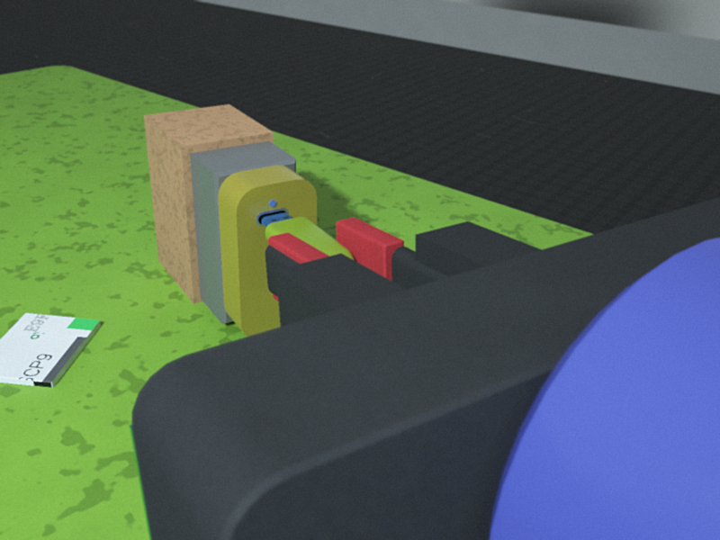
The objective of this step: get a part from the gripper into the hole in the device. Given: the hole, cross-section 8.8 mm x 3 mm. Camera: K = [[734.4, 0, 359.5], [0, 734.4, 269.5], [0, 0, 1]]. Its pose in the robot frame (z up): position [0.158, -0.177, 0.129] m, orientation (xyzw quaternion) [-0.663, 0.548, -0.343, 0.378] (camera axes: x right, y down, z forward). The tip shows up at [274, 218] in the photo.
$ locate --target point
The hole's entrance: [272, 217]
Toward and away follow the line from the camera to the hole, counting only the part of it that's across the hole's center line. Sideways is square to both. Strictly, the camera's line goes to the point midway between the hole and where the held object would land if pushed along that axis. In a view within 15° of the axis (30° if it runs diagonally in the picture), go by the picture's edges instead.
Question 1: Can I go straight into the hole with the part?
Yes. It's lined up and straight, so push it straight in.
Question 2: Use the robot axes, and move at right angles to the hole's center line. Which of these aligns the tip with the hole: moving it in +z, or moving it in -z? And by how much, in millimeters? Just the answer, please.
-z, 0.1 mm
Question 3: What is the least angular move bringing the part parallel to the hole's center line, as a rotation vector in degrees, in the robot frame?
[0, 0, 0]
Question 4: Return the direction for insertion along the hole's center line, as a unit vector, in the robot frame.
[0.74, 0.67, 0.00]
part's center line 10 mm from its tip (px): [291, 232]
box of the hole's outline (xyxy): [258, 210, 286, 224]
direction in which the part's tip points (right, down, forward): [-0.54, -0.42, 0.73]
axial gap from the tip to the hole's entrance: 1.1 mm
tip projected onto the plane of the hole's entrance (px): [272, 217]
